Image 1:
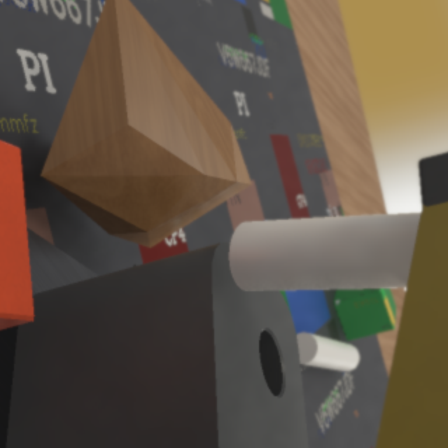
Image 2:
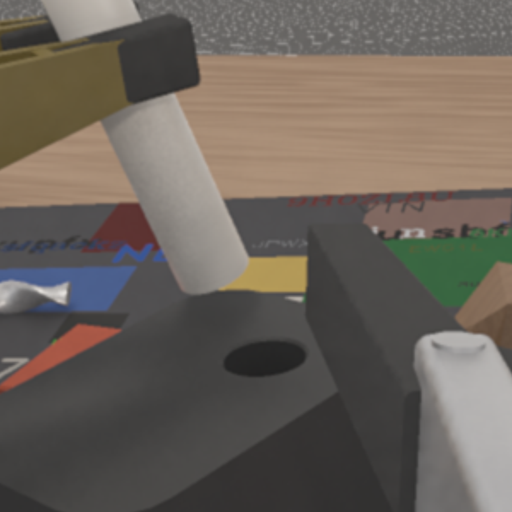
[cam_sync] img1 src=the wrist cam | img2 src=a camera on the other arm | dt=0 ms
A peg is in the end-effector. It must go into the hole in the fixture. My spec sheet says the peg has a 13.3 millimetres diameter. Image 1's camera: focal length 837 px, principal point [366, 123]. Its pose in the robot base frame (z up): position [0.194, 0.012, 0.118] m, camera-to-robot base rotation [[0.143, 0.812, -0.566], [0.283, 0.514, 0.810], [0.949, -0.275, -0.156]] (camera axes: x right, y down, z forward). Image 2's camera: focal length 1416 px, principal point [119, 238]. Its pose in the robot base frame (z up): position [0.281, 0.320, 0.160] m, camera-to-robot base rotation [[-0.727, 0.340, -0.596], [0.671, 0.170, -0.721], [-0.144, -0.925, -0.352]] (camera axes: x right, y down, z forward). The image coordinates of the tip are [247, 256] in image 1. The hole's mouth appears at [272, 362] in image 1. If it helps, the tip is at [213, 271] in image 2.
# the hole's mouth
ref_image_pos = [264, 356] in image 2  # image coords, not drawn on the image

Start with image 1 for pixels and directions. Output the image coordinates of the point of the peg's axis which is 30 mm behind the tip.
[391, 250]

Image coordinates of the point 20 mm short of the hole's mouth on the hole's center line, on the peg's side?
[363, 339]

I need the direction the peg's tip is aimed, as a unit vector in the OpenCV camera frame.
[-0.92, 0.10, 0.38]

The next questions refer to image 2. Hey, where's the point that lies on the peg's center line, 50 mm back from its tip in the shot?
[99, 26]

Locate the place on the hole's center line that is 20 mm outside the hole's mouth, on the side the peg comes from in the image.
[250, 242]

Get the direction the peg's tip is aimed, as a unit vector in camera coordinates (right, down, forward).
[0.40, 0.81, 0.43]

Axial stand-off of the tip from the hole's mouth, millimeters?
5.2 mm

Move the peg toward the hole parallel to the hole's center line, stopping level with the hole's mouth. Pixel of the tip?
[217, 298]

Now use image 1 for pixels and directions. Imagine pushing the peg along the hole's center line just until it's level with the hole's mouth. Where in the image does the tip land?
[223, 262]

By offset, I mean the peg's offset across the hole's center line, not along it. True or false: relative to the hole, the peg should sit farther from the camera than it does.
True

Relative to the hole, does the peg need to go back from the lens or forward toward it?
Back from the lens, 15.7 mm.

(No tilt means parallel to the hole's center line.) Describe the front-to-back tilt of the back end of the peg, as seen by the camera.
Leaning toward the camera

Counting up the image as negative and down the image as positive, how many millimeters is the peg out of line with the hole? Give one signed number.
-21.5 mm

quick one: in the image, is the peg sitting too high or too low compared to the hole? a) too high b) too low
a

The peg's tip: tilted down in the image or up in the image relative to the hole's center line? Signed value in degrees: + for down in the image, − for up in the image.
-12
